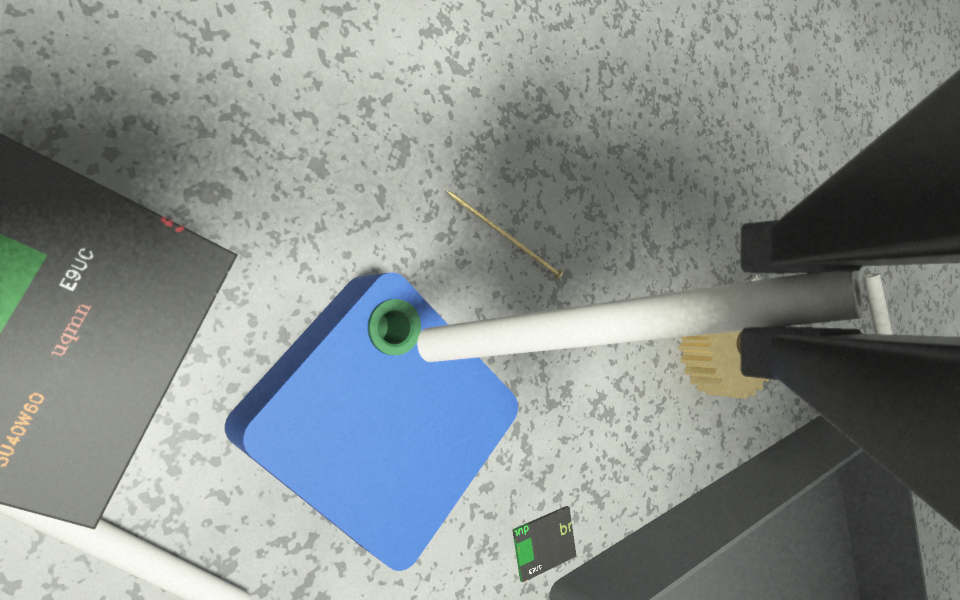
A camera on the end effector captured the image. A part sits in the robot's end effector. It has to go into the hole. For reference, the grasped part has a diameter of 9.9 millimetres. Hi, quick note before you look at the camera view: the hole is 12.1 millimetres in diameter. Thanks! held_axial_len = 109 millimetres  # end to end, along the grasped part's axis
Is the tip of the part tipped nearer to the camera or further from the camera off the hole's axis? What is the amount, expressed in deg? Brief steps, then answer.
Tip at (429, 344)
50 mm back along its center line: (582, 326)
If it were straight, that would be at (536, 353)
The difference has a component of 53.3 px further from the camera
At about 3.34 px/mm, that's 53.3 / 3.34 = 16.0 mm
Its rear end leans asin(16.0 / 50) = 19° that way, so its tip points nearer to the camera
Answer: 19° nearer
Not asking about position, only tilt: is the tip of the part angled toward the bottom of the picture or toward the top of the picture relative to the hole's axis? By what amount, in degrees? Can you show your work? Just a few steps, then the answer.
Tip at (429, 344)
50 mm back along its center line: (582, 326)
If it were straight, that would be at (536, 353)
The difference has a component of 29.9 px toward the top of the picture
At about 4.32 px/mm, that's 29.9 / 4.32 = 6.9 mm
Its rear end leans asin(6.9 / 50) = 8° that way, so its tip points toward the bottom of the picture
Answer: 8° down
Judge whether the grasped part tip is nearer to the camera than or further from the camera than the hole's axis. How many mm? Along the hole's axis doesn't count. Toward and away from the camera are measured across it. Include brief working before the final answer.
Tip at (429, 344), hole at (396, 327)
Gap along the axis ≈ 44.0 mm
Pushed straight in, it lands at (367, 340)
Its miss has a component of 27.5 px nearer to the camera
Scale that way ≈ 2.66 px/mm
Offset = 27.5 / 2.66 = 10.3 mm
Answer: 10.3 mm nearer
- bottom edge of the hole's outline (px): (395, 344)
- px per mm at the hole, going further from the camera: 2.6
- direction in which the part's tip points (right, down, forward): [-0.78, 0.13, 0.61]
